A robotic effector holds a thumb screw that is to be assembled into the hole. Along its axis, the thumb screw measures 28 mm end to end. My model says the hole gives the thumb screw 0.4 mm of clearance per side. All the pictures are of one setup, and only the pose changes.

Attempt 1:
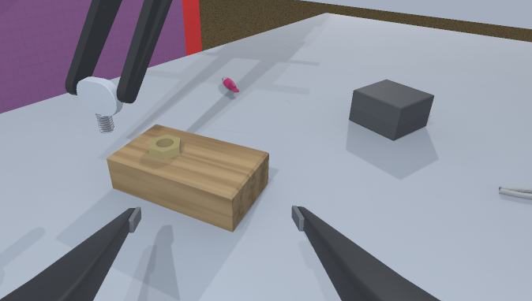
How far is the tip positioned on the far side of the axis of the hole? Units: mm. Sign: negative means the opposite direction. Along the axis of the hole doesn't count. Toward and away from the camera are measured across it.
20.1

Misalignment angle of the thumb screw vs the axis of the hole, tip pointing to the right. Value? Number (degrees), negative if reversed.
2

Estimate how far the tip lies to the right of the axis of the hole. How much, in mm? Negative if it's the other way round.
-27.2
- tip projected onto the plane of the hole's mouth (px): [108, 132]

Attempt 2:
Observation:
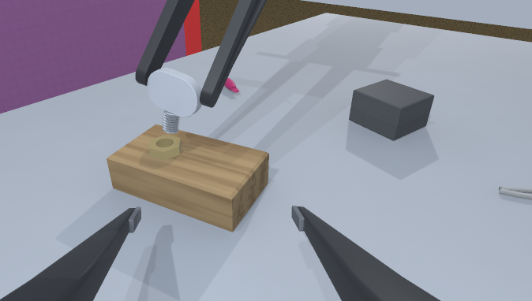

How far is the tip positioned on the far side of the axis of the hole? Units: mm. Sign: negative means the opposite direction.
-8.9

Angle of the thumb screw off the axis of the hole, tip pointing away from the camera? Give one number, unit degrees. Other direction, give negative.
5

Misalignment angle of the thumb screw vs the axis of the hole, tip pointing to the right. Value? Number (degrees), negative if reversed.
-10

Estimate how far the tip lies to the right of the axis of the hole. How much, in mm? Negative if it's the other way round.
3.5
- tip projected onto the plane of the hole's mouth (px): [173, 151]

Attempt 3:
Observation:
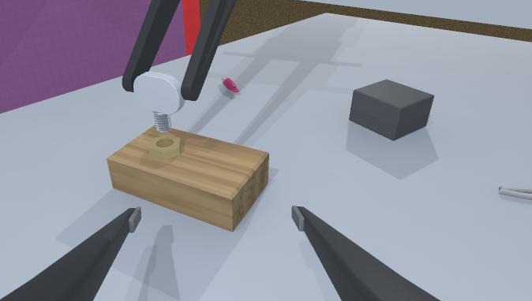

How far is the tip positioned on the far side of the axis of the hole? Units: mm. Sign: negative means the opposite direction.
1.4

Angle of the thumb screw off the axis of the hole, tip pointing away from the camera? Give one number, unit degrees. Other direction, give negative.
1

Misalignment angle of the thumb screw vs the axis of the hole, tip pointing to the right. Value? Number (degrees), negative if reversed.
1

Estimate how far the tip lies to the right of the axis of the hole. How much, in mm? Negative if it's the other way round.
0.3
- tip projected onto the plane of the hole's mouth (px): [165, 141]

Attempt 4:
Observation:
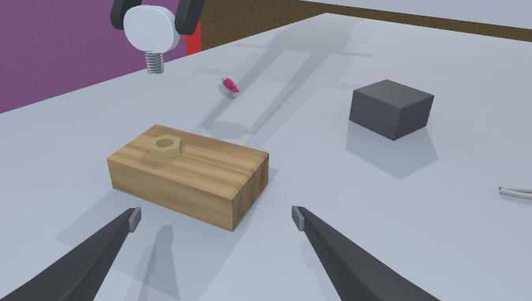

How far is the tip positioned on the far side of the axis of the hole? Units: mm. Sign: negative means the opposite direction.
0.0

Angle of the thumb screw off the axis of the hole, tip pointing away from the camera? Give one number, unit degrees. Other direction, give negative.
0

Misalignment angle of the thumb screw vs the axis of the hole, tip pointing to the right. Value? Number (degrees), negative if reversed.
0

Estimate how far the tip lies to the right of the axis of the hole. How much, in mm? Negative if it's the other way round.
0.0
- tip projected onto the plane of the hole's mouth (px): [164, 142]

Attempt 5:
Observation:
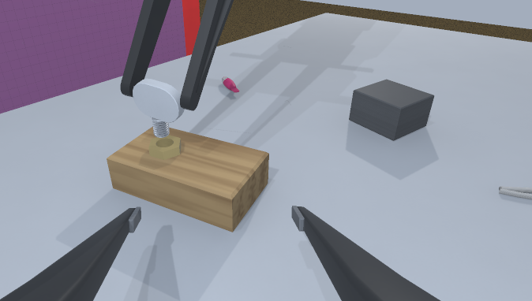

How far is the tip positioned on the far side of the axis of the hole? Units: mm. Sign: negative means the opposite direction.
2.7

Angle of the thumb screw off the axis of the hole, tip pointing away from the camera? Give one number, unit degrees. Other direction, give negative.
8

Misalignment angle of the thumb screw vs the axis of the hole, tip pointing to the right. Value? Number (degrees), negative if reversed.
0

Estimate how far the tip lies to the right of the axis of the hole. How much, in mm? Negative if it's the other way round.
-0.9
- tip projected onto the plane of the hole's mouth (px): [162, 140]
